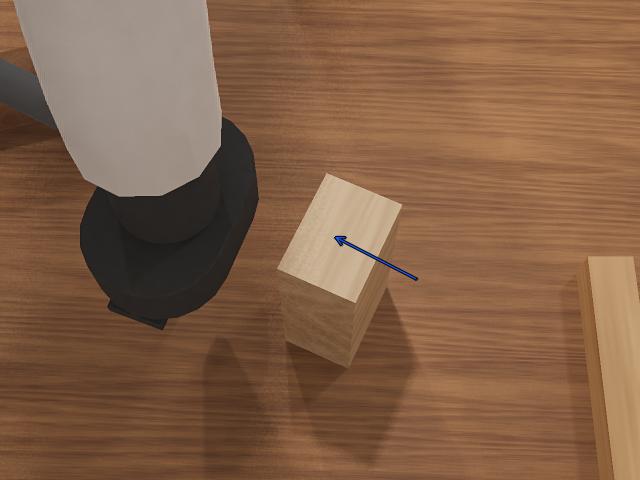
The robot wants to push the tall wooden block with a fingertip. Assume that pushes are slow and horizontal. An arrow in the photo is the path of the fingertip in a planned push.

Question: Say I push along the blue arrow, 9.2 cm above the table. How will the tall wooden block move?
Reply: It starts to tip over.
